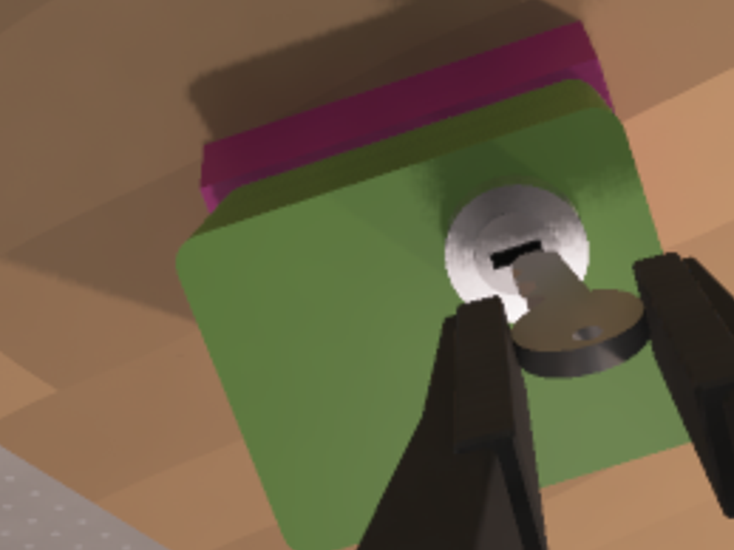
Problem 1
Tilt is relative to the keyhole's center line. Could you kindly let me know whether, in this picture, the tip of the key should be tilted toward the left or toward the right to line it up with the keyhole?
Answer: The tip should be tilted toward the right.
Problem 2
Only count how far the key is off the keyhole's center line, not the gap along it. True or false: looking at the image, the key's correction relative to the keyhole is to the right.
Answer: False
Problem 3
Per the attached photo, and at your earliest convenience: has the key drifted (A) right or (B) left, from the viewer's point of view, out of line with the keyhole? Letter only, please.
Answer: A
